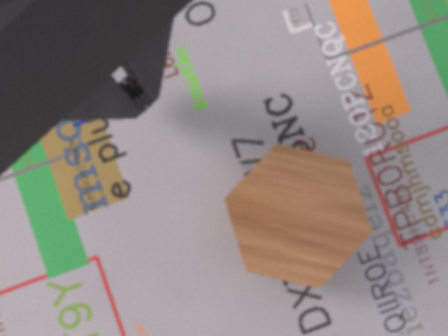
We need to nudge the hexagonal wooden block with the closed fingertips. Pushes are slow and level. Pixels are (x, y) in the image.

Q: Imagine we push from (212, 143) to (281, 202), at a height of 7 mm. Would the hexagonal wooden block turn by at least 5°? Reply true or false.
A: false
